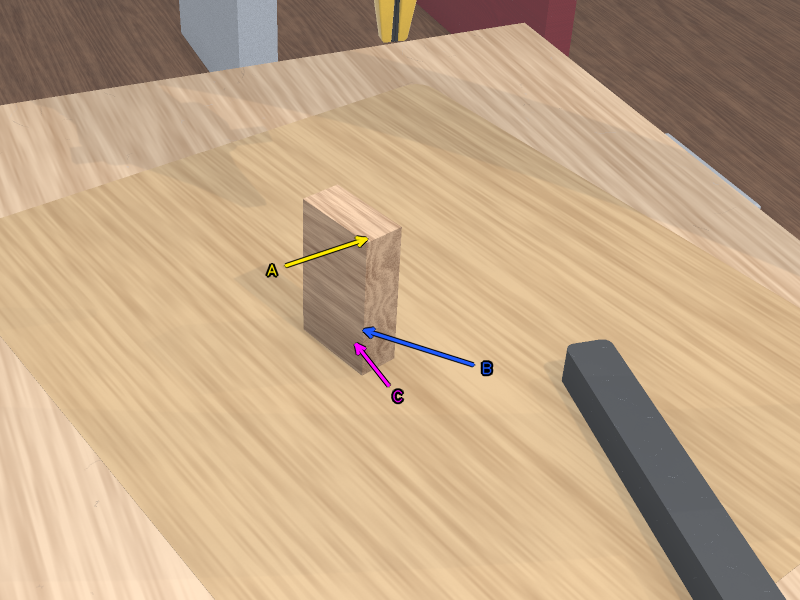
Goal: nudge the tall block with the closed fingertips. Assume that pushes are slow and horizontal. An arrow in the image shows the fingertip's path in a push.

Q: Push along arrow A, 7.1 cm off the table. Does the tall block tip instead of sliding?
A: Yes.

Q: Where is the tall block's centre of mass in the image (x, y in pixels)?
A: [349, 280]
